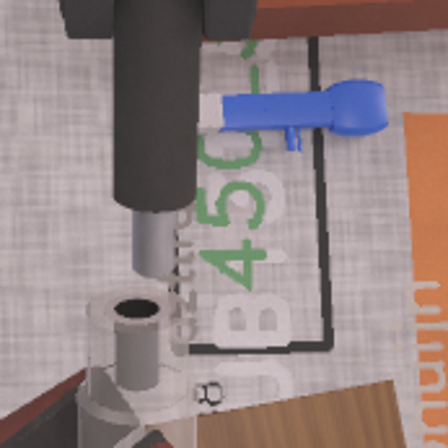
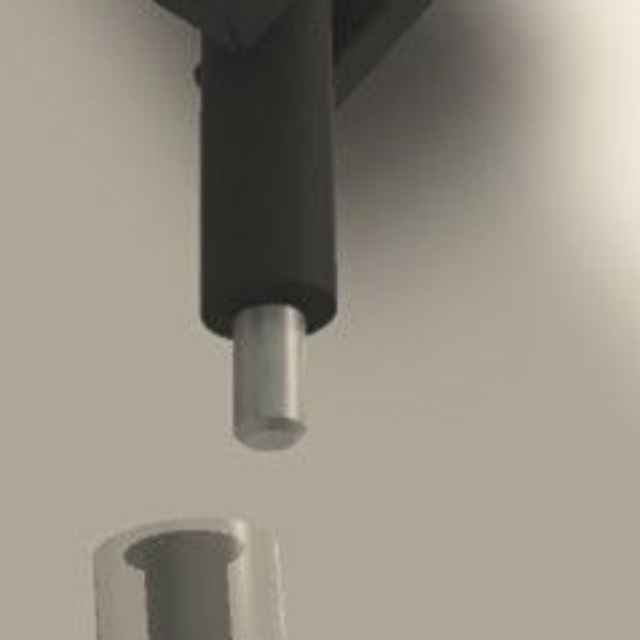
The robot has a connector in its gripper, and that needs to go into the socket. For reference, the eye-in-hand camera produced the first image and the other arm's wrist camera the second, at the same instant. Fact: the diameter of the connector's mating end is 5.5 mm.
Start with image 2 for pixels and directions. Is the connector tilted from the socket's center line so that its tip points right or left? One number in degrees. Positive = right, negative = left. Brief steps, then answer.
Tip at x=269, y=441
30 mm back along its center line: x=265, y=102
If it were straight, that would be at x=241, y=105
The difference has a component of 24.5 px right
At about 12.65 px/mm, that's 24.5 / 12.65 = 1.9 mm
Its back end leans asin(1.9 / 30) = 4° that way, so its tip points left
Answer: -4
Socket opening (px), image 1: x=137, y=308
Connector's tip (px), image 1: x=152, y=271
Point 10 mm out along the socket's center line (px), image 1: x=136, y=241
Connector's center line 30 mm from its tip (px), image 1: x=157, y=49
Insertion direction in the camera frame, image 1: [-0.01, 0.92, 0.40]
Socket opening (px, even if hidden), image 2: x=184, y=552
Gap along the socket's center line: 8.7 mm
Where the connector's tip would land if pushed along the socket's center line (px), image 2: x=278, y=546
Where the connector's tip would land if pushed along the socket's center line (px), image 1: x=152, y=331
